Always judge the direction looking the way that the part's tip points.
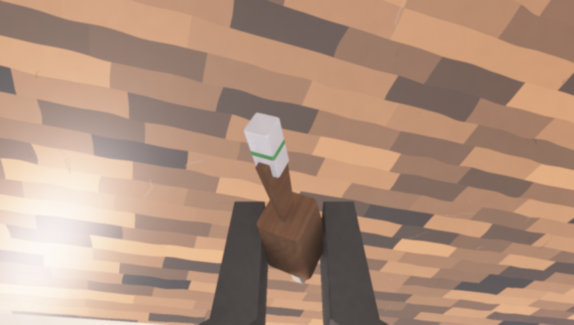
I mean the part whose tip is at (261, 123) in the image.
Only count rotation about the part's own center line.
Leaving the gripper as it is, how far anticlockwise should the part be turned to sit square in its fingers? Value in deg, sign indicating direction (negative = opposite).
-25
